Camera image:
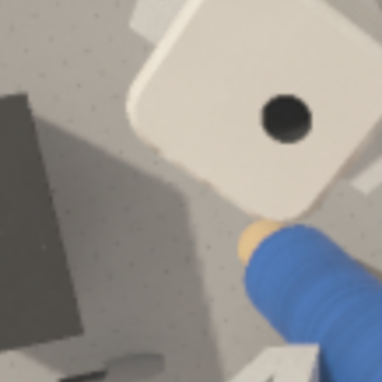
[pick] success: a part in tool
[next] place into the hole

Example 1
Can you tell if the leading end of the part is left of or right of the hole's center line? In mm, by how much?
Right, 2.0 mm
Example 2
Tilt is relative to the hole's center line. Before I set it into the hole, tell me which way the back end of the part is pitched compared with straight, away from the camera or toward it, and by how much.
Toward the camera by 12°
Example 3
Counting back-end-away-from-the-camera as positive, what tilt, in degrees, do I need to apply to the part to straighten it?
12 degrees
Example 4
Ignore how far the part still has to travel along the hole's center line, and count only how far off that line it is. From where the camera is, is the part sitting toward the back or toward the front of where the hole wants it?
back
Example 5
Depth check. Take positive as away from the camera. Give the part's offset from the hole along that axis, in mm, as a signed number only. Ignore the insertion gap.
+3.1
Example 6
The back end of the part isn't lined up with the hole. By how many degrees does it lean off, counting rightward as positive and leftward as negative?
+27°
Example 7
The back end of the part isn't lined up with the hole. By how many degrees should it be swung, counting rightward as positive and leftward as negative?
-27°
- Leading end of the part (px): [263, 244]
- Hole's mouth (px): [286, 119]
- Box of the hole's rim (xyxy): [260, 94, 312, 143]
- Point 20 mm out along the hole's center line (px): [271, 168]
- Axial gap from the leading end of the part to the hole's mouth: 37.2 mm
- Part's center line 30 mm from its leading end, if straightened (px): [227, 368]
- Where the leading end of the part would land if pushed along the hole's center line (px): [293, 140]
